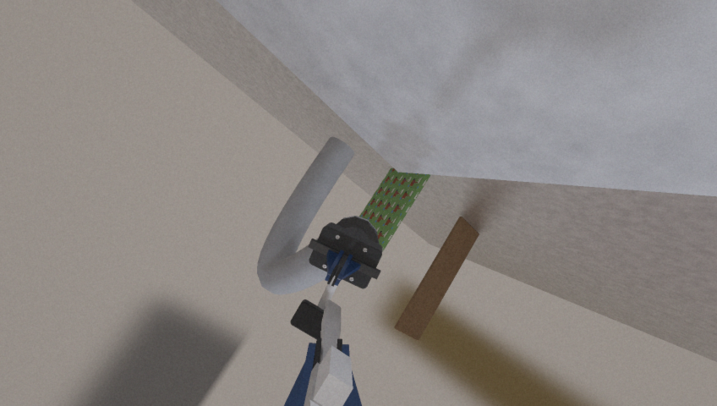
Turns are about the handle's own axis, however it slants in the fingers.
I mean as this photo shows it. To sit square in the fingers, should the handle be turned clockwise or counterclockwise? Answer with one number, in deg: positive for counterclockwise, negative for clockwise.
29

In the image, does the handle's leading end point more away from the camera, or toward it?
Away

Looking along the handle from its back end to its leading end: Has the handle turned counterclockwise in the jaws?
No

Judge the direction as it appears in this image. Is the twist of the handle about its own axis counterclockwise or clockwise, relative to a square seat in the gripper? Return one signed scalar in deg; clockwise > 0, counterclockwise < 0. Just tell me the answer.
29

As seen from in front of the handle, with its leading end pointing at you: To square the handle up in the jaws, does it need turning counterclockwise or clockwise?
Clockwise
